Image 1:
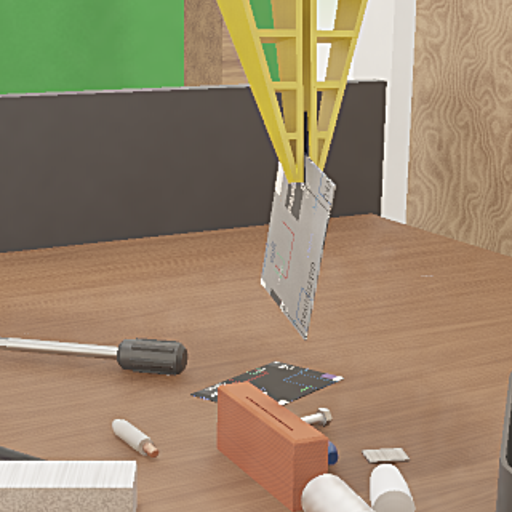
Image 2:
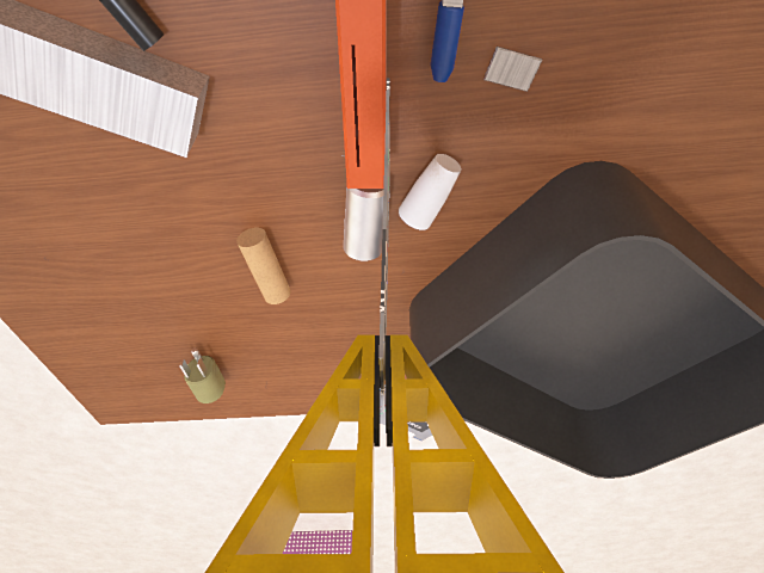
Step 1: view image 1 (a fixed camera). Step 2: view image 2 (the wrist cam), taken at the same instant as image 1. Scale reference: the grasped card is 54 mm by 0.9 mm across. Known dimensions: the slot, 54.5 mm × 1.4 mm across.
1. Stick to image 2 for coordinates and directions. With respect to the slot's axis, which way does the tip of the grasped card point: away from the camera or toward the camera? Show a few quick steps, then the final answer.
Tip at x=388, y=140
50 mm back along its center line: x=385, y=271
If it were straight, that would be at x=388, y=235
The difference has a component of 41.8 px away from the camera
At about 2.62 px/mm, that's 41.8 / 2.62 = 16.0 mm
Its rear end leans asin(16.0 / 50) = 19° that way, so its tip points toward the camera
Answer: toward

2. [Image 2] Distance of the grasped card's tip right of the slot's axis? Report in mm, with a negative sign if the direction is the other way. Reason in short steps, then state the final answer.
Tip at x=388, y=140, slot at x=355, y=111
Gap along the axis ≈ 48.1 mm
Pushed straight in, it lands at x=388, y=78
Its miss has a component of 30.8 px right
Scale that way ≈ 2.43 px/mm
Offset = 30.8 / 2.43 = 12.7 mm
Answer: 12.7

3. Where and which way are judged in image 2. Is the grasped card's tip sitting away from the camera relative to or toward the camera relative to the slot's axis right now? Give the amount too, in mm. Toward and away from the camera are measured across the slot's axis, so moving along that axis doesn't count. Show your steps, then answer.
Image 2: tip at x=388, y=140, slot at x=355, y=111
Image 1: tip at x=282, y=311, slot at x=268, y=413
Let g be the gap along the axis, d the offset away from image 2's camera, and s the offset to the right in image 2
s ≈ 12.7 mm
In image 2 it looks 8.2 mm out along the axis: 0.46 g + 0.89 d - 0.05 s = 8.2
In image 1 it looks 51.5 mm out along the axis: 0.94 g - 0.31 d + 0.13 s = 51.5
Solving: g = 48.1 mm, d = -14.9 mm
Answer: toward, 14.9 mm

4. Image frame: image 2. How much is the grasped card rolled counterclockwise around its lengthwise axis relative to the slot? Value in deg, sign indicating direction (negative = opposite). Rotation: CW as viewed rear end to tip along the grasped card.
0

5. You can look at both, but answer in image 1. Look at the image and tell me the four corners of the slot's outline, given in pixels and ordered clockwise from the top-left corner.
x=245, y=397, x=247, y=396, x=293, y=429, x=290, y=430

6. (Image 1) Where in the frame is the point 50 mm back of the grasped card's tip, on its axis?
x=297, y=224

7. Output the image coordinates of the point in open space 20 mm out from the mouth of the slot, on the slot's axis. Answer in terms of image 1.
x=269, y=375

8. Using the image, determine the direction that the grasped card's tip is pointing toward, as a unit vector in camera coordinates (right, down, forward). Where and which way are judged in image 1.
[-0.15, 0.81, 0.57]

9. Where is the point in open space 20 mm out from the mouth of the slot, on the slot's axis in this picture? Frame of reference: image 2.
x=353, y=135

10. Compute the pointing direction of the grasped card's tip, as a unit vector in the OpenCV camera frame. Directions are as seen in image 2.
[0.02, -0.90, 0.44]

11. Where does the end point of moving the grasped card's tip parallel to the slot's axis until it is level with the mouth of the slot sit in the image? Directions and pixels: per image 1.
x=280, y=401

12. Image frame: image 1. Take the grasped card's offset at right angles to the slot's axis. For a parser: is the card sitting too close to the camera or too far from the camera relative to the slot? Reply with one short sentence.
It is too far from the camera.
